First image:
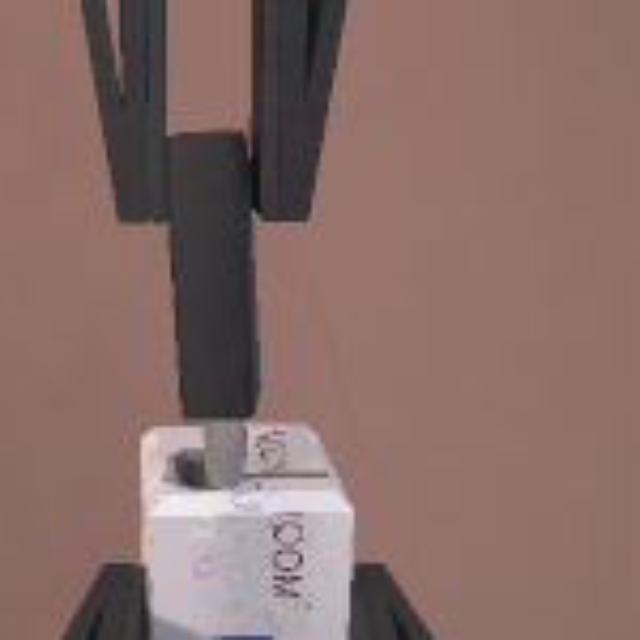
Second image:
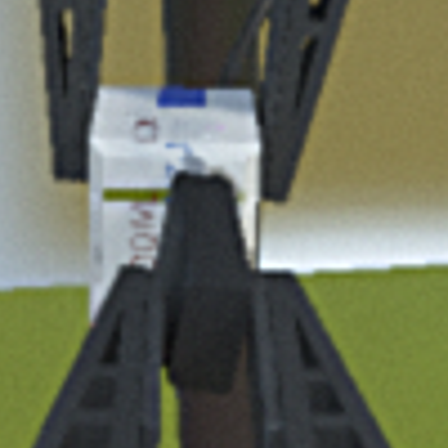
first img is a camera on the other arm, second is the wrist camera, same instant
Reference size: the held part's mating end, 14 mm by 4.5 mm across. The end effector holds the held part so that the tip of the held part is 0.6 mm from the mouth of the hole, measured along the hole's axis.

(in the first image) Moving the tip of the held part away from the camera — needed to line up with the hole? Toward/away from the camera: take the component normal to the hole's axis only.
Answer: yes
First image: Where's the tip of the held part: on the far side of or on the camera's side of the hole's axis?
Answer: camera's side
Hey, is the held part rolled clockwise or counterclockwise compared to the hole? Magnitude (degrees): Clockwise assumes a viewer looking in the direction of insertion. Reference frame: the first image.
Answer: clockwise, 9.6°
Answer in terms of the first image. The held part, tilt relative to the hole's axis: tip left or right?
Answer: right
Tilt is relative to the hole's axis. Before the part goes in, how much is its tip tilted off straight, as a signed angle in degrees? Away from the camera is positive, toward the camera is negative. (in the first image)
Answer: -3.7°
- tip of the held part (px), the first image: [227, 472]
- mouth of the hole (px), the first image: [193, 469]
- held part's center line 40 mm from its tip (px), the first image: [207, 155]
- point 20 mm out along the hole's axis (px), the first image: [192, 320]
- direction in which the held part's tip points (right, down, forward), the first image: [0.05, 0.95, 0.31]
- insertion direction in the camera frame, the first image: [-0.01, 0.93, 0.37]
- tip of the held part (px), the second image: [189, 197]
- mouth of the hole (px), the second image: [216, 215]
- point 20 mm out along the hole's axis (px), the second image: [219, 268]
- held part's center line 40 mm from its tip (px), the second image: [208, 330]
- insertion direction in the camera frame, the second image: [-0.03, -0.38, 0.93]
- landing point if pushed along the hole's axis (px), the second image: [189, 195]
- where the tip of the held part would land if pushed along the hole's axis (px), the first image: [227, 476]
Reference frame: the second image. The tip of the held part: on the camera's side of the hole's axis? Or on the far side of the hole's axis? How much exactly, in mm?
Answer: camera's side, 3 mm
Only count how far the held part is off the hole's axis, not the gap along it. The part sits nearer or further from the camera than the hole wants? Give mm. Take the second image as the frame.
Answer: Nearer, 3 mm.
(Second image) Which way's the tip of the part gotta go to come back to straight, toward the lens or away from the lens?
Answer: Away
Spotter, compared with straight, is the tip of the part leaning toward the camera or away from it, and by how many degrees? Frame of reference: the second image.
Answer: Toward the camera, 4.2°
